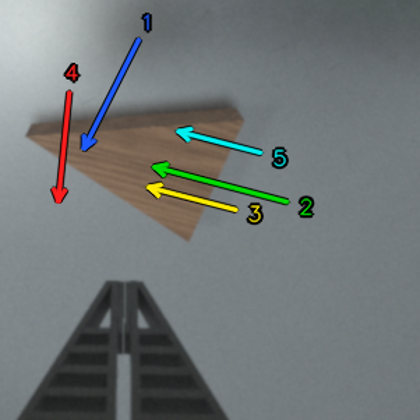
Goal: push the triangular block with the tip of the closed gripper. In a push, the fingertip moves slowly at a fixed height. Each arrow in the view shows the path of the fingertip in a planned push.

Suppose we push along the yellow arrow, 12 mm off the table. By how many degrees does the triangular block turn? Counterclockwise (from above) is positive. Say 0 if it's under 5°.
-21

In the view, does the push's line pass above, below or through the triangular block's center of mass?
Below it

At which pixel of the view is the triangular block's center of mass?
(152, 162)
